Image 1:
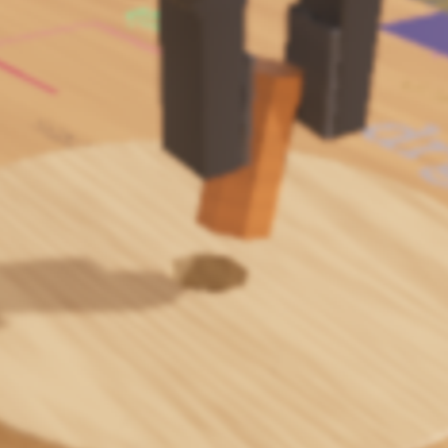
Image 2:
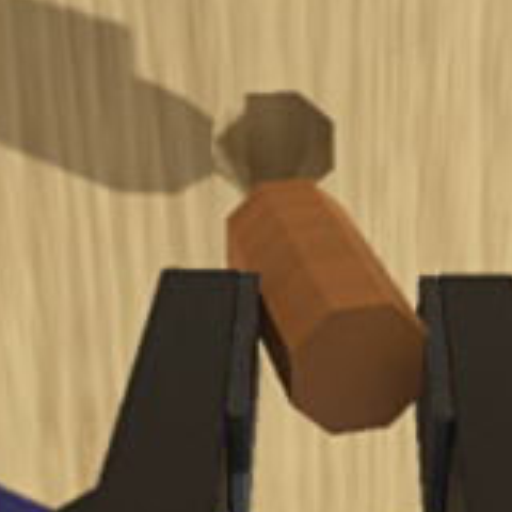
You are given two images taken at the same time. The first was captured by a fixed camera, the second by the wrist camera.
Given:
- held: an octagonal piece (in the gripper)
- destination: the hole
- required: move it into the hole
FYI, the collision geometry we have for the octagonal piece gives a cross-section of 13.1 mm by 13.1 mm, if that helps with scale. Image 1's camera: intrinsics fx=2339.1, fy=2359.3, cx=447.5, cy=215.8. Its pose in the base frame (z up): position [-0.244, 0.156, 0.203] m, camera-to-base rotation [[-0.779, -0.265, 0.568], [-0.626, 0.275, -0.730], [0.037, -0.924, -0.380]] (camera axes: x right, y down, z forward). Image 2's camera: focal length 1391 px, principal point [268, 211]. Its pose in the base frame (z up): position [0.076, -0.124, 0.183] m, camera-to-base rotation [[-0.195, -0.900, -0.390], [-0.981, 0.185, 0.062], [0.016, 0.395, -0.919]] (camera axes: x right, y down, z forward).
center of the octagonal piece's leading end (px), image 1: [233, 227]
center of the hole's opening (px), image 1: [208, 272]
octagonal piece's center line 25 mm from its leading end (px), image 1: [261, 88]
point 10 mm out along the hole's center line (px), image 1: [212, 222]
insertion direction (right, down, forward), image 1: [-0.12, 0.88, 0.46]
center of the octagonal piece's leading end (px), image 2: [284, 235]
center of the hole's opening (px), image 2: [274, 147]
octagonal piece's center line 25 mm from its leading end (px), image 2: [348, 348]
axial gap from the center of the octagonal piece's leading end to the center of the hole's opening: 11.2 mm
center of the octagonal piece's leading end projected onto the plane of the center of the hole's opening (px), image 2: [281, 185]
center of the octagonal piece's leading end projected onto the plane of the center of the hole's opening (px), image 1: [229, 284]

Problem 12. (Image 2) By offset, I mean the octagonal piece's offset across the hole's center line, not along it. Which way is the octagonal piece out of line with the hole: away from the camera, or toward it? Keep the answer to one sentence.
It is out of line away from the camera.

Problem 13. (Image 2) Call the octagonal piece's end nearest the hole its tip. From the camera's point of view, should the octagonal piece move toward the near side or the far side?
Toward the near side.

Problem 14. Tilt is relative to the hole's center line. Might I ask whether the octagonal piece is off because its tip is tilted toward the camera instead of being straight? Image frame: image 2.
No

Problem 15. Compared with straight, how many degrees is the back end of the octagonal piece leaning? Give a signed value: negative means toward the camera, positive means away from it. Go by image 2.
-5°

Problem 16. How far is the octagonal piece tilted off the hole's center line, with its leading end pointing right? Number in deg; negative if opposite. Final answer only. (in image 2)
-12

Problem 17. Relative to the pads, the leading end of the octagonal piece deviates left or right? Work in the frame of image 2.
left

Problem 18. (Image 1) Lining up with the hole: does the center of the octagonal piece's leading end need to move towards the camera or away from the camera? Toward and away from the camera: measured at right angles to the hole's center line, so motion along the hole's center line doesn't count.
away

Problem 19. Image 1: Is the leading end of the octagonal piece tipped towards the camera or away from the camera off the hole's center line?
towards

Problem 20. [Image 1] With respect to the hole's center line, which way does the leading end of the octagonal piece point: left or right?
left

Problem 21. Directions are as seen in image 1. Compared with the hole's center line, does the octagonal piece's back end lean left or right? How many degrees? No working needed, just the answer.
right, 6°
